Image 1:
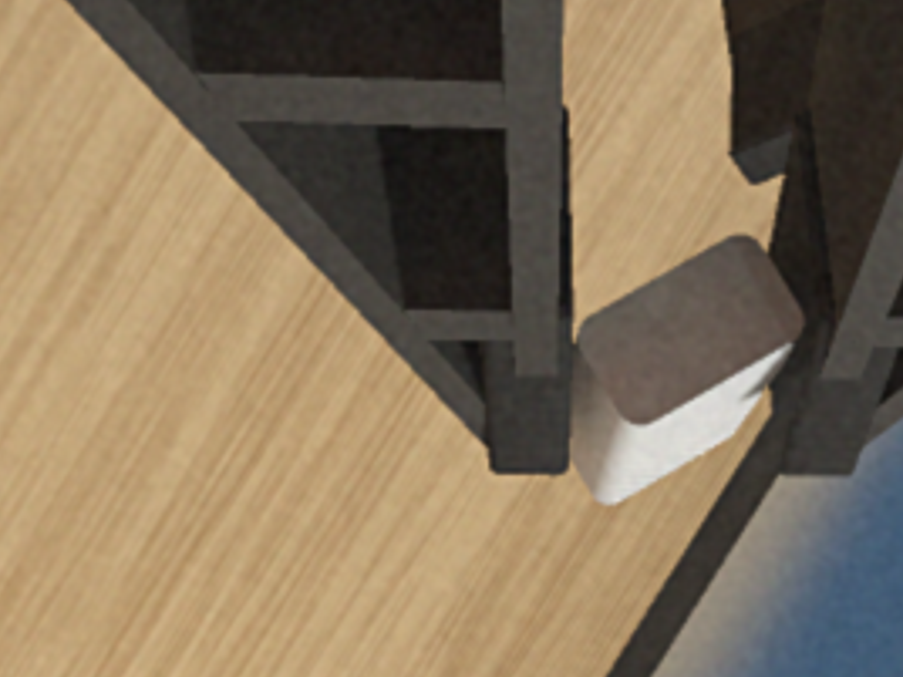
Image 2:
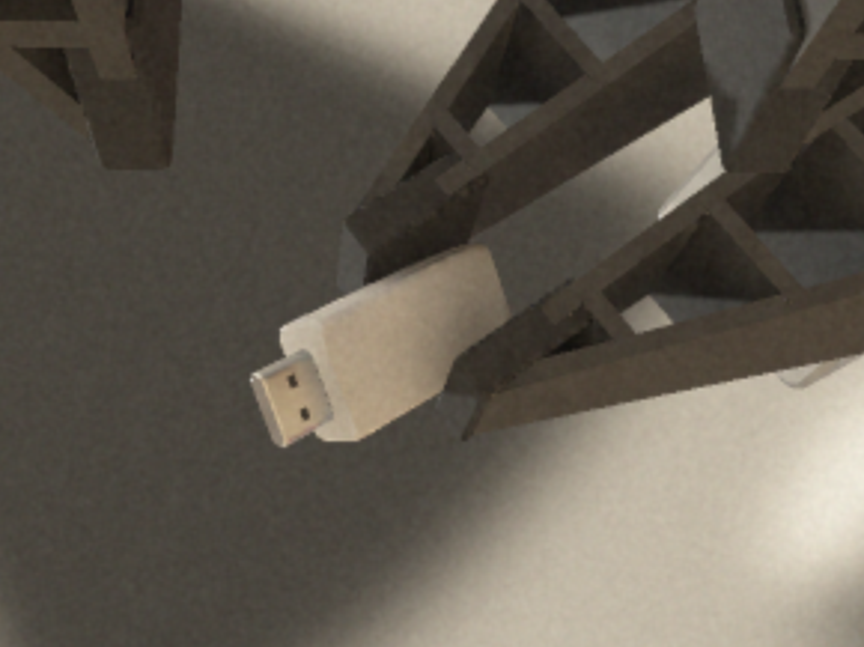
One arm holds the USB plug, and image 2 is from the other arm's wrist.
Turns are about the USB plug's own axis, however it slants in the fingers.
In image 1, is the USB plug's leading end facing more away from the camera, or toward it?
away
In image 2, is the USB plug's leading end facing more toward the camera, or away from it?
toward
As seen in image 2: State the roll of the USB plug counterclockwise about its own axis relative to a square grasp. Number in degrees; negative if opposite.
-31
